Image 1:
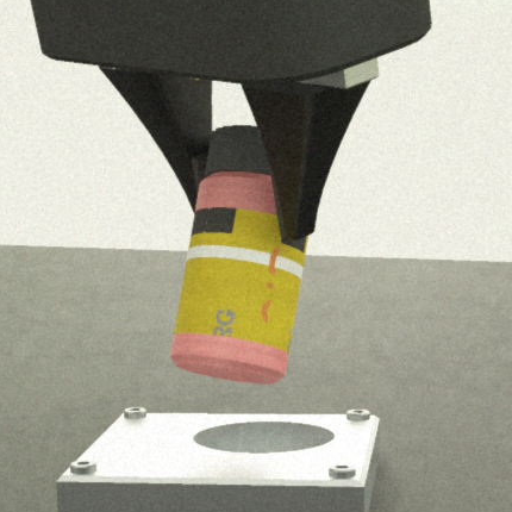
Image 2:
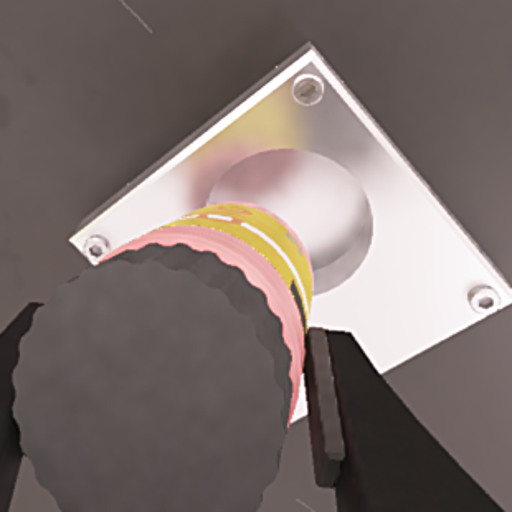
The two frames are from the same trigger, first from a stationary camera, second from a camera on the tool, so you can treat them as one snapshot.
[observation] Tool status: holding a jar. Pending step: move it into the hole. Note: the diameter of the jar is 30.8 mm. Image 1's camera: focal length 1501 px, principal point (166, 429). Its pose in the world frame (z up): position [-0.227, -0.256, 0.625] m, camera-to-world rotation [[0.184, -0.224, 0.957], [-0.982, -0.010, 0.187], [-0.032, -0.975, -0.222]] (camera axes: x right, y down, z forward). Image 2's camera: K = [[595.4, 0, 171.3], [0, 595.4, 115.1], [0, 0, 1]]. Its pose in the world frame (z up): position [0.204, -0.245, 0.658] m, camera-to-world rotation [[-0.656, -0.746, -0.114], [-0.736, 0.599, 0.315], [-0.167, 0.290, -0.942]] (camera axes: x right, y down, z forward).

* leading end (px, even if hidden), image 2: (236, 276)
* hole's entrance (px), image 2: (286, 226)
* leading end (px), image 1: (226, 373)
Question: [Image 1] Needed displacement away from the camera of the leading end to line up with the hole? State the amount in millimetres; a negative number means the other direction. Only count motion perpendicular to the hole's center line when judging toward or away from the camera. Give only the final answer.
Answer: -5.3
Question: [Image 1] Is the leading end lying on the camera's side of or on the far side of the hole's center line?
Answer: far side
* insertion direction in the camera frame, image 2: [0.17, -0.29, 0.94]
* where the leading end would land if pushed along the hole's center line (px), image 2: (240, 238)
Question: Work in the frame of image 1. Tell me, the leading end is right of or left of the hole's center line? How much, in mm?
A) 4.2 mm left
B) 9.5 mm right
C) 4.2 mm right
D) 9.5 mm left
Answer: D
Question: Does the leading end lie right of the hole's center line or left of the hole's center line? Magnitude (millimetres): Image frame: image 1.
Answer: 9.5 mm left
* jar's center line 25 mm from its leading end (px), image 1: (241, 281)
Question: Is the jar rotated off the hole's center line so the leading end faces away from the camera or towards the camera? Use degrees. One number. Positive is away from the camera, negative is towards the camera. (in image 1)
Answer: -18
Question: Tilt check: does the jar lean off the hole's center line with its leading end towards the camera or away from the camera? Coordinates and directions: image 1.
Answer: towards
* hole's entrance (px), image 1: (263, 436)
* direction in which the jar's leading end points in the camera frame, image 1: [-0.17, 0.98, -0.07]
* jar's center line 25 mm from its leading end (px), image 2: (212, 307)
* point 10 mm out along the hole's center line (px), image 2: (287, 249)
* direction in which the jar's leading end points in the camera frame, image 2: [0.26, 0.05, 0.96]
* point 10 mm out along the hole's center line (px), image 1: (263, 399)
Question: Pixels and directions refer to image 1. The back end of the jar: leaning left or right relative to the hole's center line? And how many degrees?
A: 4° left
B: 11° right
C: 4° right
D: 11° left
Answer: B
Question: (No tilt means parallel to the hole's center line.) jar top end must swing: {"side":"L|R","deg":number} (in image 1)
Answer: {"side":"L","deg":11}
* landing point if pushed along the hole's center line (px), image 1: (227, 432)
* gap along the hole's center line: 15.9 mm
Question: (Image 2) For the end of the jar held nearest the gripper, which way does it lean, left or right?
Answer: left
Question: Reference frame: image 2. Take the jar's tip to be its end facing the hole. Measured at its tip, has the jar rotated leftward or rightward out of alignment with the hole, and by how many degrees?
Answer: Rightward, 6°
